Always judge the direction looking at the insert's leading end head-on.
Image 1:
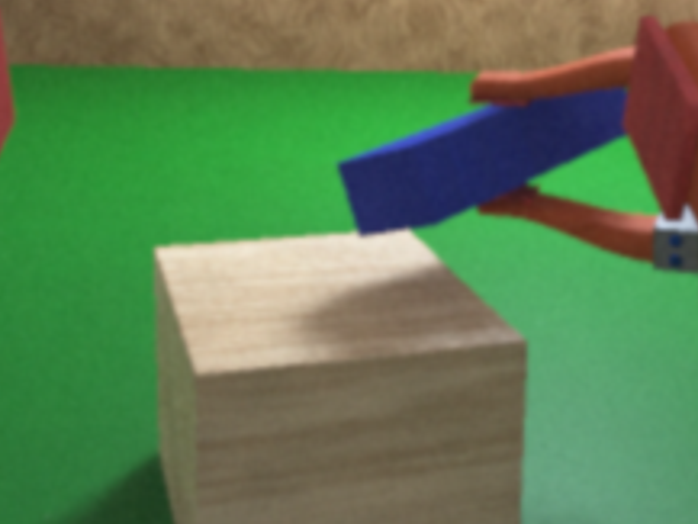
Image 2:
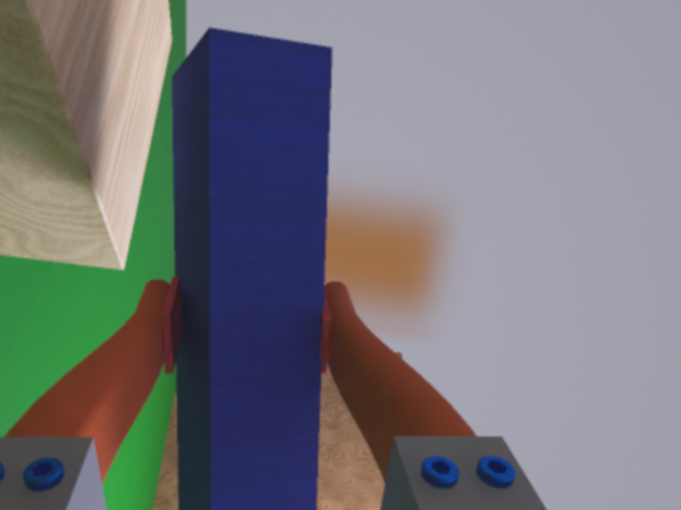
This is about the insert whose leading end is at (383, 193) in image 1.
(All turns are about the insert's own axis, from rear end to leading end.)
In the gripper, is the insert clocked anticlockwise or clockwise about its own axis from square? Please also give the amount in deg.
Anticlockwise, 19.1°

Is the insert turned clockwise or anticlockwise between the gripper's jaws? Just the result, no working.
Anticlockwise
